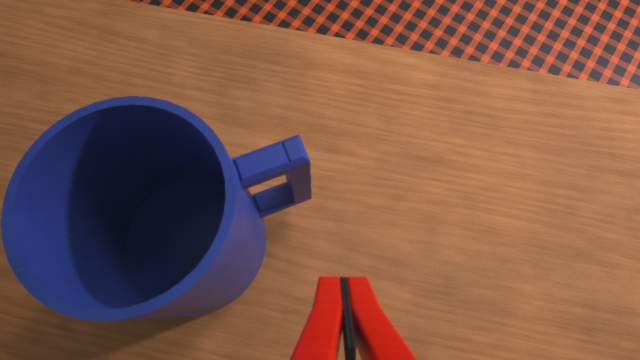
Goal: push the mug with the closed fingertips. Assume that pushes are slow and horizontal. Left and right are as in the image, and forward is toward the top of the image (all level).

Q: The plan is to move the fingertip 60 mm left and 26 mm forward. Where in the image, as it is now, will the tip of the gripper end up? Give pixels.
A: (186, 218)

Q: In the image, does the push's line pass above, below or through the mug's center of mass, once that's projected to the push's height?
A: Through it

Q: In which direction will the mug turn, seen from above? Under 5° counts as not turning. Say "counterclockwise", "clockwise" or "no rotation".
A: no rotation

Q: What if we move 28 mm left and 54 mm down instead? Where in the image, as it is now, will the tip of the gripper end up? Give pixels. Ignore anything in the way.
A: (279, 293)

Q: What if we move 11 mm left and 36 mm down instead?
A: (313, 292)
